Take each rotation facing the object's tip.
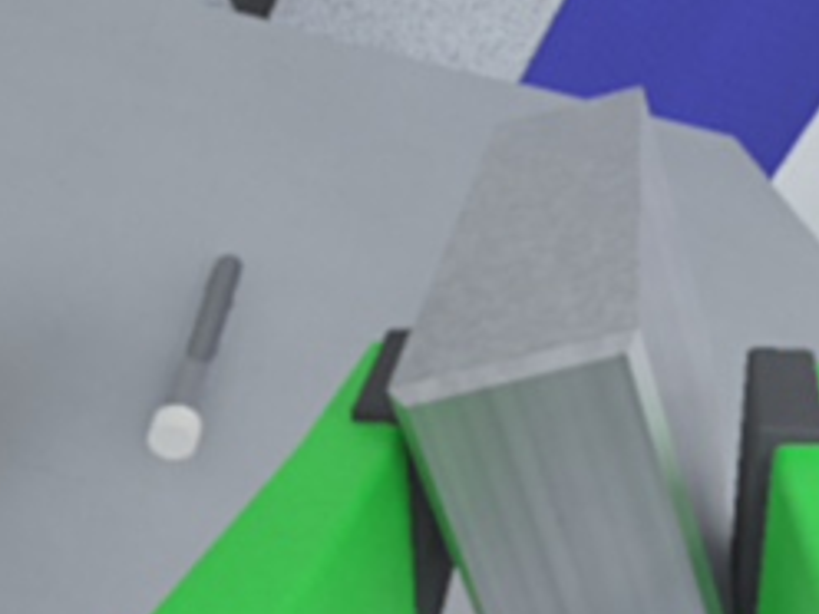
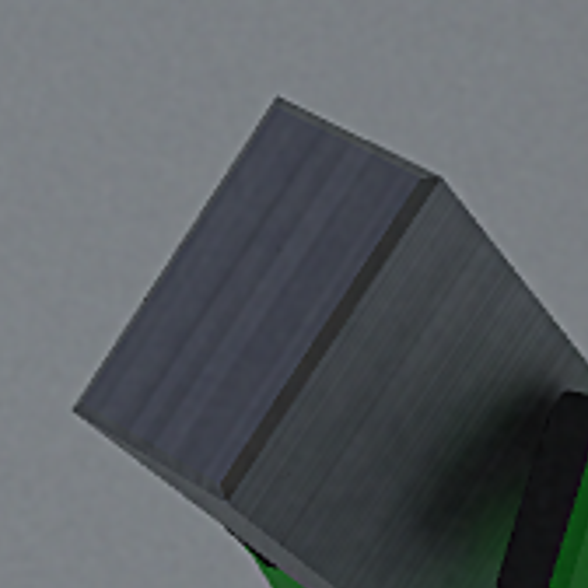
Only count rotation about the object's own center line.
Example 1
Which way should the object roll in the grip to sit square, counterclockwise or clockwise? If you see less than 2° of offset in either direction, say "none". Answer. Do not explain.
counterclockwise
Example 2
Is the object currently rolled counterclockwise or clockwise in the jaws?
clockwise
